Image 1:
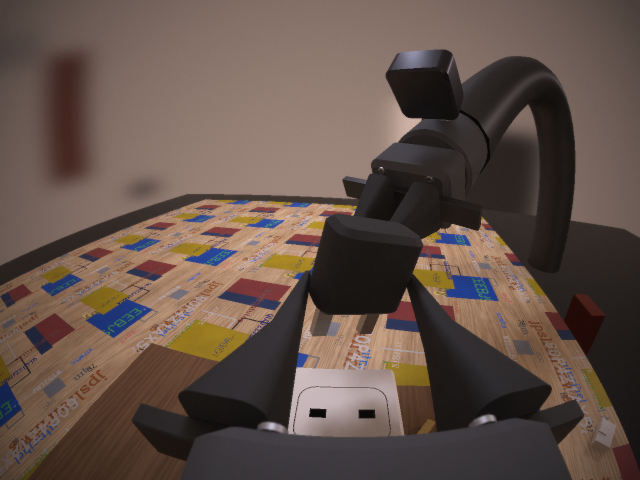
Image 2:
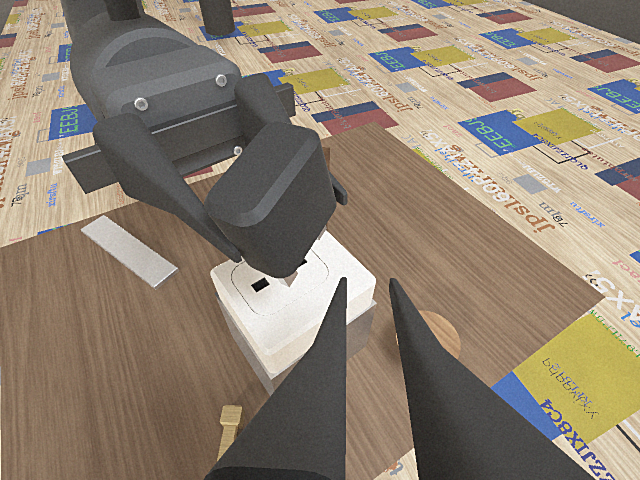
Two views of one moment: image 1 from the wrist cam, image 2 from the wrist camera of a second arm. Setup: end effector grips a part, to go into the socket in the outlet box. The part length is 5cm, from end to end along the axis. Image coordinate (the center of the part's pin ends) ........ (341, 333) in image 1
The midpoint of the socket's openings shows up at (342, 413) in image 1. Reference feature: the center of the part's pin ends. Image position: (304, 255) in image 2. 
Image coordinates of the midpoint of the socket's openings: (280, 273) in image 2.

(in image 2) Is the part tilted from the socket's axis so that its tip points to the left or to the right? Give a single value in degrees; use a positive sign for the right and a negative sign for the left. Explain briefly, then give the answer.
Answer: Tip at (304, 255)
50 mm back along its center line: (260, 163)
If it were straight, that would be at (299, 144)
The difference has a component of 41.1 px to the left
At about 3.68 px/mm, that's 41.1 / 3.68 = 11.2 mm
Its tail end leans asin(11.2 / 50) = 13° that way, so its tip points to the right
=> 13
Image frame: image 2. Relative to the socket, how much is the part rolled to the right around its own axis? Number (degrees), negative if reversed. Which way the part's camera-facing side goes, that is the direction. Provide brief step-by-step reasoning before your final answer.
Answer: Across its tip, its midline runs from (285, 286) to (322, 227)
Matched to the socket, that would run from (275, 278) to (332, 233)
So it's rolled about 22° to the right
=> 22
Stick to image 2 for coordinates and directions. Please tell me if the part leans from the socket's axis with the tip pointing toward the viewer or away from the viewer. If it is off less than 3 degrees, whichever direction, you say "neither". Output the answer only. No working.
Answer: Away
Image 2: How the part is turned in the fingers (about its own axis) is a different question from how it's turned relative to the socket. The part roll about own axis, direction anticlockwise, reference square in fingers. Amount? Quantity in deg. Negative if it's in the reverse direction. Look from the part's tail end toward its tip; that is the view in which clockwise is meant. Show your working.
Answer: Across its tip, its midline runs from (285, 286) to (322, 227)
Square in the fingers, that would run from (275, 278) to (332, 233)
So it's rolled about 22° anticlockwise
=> 22
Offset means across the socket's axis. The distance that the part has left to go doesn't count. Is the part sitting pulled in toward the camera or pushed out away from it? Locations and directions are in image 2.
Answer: Pulled in toward the camera, 16.4 mm.
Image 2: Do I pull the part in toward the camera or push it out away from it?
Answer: Push it out away from the camera, 16.4 mm.
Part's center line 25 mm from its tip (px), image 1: (358, 285)
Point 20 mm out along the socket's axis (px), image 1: (344, 386)
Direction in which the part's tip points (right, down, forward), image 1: [-0.24, 0.91, 0.35]
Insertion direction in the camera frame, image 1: [0.01, 0.94, 0.33]
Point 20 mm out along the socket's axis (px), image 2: (276, 246)
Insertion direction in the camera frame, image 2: [-0.01, 0.66, 0.76]
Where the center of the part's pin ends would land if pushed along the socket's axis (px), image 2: (306, 299)
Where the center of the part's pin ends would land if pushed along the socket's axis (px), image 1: (339, 382)
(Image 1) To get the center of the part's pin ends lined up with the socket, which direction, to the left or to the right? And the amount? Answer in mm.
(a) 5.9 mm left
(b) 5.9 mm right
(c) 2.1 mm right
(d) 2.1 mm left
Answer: c
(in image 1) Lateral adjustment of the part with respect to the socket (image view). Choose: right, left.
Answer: Right
